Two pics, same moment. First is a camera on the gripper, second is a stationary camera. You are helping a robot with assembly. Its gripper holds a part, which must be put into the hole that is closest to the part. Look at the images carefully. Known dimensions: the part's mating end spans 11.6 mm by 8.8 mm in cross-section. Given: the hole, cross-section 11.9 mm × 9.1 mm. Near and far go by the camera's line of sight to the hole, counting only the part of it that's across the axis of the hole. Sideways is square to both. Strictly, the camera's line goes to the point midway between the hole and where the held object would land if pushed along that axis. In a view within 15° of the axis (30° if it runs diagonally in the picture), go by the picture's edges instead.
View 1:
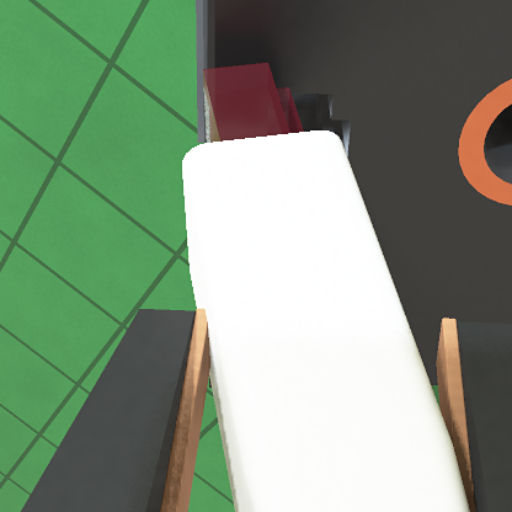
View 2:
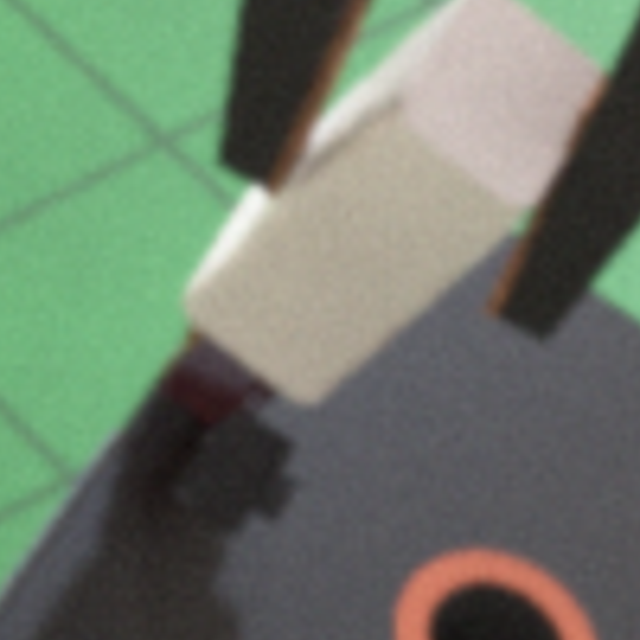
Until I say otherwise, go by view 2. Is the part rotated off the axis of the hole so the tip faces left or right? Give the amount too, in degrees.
Left, 8°
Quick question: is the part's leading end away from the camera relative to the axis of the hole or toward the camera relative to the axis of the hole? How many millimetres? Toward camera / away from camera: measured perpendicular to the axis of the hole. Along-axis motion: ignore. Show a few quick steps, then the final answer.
View 2: tip at (211, 359), hole at (234, 468)
View 1: tip at (236, 111), hole at (298, 139)
Let g be the gap along the axis, d the offset away from view 2's camera, and s the offset to the right in view 2
s ≈ -6.9 mm
In view 2 it looks 6.5 mm out along the axis: 0.6 g + 0.8 d + 0.01 s = 6.5
In view 1 it looks -3.7 mm out along the axis: 0.58 g - 0.81 d + 0.11 s = -3.7
Solving: g = 3.1 mm, d = 5.9 mm
=> Away, 5.9 mm
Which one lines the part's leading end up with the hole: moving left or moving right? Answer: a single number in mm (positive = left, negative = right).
-6.9
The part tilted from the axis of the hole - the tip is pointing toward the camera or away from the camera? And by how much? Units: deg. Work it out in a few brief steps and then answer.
If it were straight, the part would be seen about 38° from end-on
It's seen about 35° from end-on
Its tail end leans 38 - 35 = 3° toward the camera, so its tip points away from the camera
=> Away, 3°
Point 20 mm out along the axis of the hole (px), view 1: (312, 259)
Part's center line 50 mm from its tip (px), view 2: (474, 120)
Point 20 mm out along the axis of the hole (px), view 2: (316, 349)
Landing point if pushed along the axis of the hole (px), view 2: (198, 378)
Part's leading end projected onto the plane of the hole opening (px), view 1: (235, 94)
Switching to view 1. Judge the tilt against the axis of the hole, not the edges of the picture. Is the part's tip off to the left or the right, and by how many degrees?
The left, 8°
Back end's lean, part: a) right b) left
a
